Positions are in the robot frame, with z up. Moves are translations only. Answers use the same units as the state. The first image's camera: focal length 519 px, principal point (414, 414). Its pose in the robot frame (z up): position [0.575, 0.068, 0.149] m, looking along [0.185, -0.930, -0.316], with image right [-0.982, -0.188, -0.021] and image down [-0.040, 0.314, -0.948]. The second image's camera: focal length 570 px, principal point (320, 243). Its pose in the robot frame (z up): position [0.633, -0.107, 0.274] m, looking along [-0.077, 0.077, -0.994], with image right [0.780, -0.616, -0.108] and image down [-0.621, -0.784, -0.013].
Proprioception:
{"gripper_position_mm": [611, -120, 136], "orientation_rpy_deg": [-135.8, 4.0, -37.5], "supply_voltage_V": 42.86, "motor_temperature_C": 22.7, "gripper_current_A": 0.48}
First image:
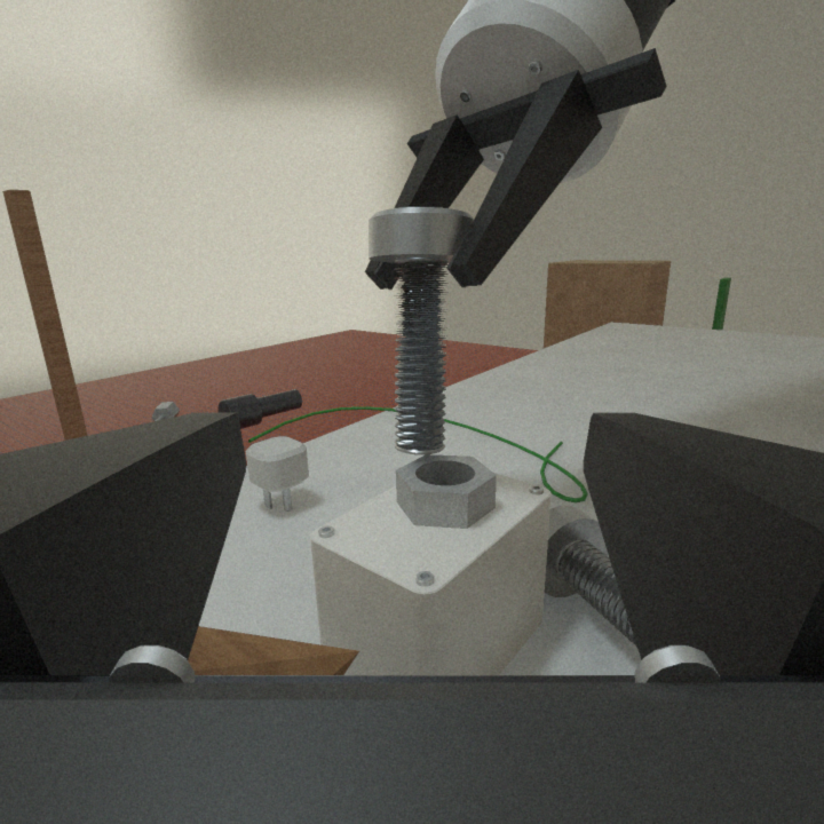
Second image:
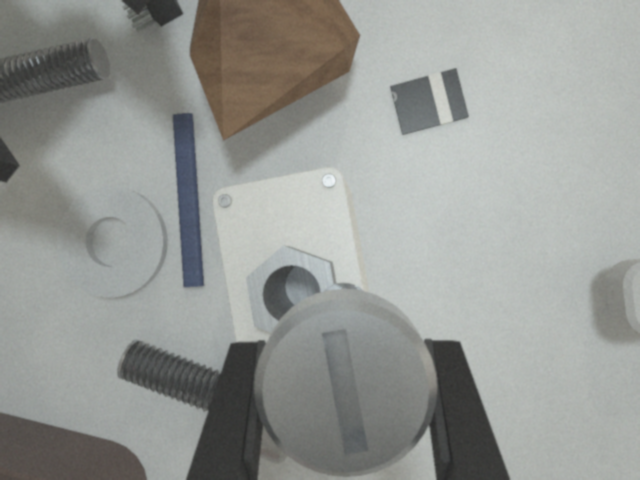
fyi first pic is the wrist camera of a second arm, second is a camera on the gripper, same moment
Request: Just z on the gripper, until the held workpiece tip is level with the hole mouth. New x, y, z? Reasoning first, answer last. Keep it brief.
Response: Now at [611, -120, 136]
Move by [0, 0, -2]
x: 611 + 0 = 611
y: -120 + 0 = -120
z: 136 - 2 = 134
Answer: [611, -120, 134]
